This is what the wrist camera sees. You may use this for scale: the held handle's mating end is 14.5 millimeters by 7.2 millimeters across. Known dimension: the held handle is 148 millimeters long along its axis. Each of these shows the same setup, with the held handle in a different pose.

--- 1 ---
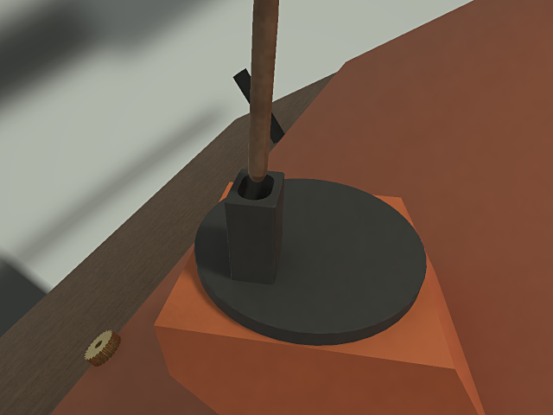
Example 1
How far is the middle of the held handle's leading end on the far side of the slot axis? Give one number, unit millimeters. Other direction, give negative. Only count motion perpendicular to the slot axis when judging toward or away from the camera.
-1

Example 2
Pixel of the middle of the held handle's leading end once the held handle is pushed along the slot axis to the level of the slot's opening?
(257,187)

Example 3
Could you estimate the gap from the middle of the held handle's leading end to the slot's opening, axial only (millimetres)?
5 mm

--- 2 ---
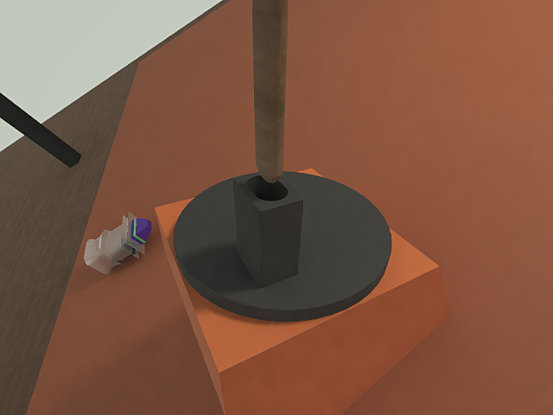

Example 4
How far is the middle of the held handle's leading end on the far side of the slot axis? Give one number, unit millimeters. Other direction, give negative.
-2

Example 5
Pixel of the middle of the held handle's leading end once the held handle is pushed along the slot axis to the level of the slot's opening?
(268,189)

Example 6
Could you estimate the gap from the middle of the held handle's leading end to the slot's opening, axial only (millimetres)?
6 mm

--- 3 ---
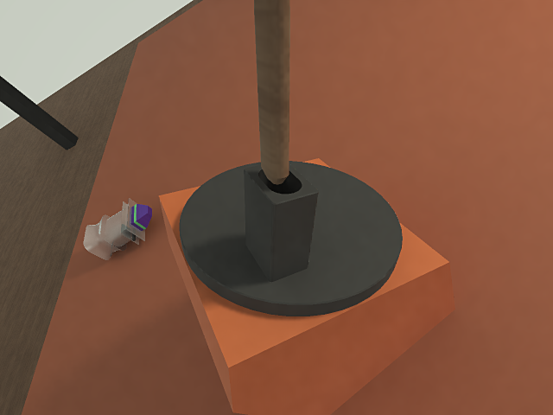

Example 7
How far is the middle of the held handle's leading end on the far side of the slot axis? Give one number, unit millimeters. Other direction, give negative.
-1

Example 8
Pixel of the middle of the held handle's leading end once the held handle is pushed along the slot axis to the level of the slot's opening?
(274,180)

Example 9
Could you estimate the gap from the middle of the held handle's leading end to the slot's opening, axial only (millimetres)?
1 mm

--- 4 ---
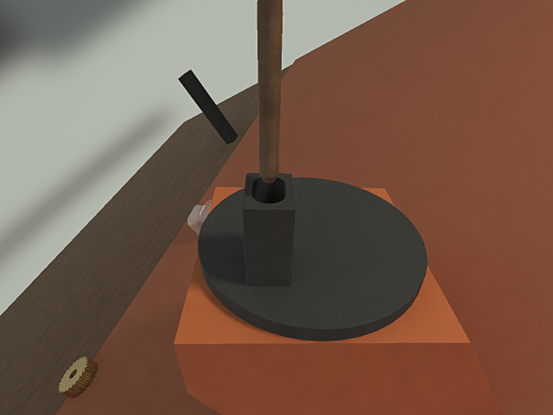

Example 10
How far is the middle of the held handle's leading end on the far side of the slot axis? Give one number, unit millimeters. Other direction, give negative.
0

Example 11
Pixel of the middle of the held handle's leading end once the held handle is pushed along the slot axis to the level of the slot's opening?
(269,189)

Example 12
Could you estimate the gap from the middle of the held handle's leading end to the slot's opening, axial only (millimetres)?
5 mm
